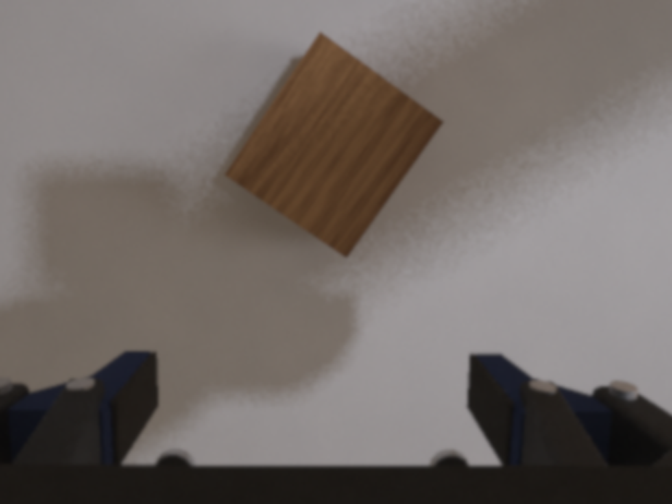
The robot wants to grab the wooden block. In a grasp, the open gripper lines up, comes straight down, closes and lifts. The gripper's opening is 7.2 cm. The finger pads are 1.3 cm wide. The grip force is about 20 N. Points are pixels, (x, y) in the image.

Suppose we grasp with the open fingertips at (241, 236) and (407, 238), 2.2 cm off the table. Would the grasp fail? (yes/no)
yes
